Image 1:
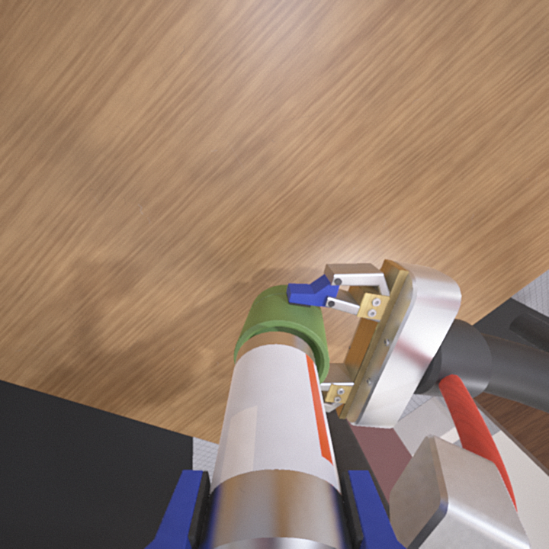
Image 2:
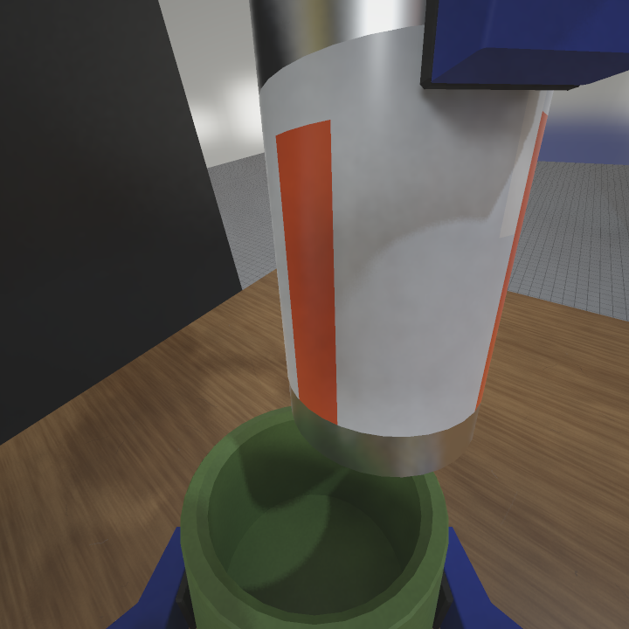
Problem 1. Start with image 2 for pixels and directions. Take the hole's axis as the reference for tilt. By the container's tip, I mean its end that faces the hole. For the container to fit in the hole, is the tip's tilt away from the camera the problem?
Yes
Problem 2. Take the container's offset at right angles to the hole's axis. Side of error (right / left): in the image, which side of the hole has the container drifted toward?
Right
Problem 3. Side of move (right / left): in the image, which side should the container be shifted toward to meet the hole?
Left
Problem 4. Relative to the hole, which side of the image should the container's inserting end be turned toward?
Left
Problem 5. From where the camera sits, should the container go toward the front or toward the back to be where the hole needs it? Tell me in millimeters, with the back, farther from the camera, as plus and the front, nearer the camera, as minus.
-6.5 mm
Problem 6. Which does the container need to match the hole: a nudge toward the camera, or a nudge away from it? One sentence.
It needs a nudge toward the camera.
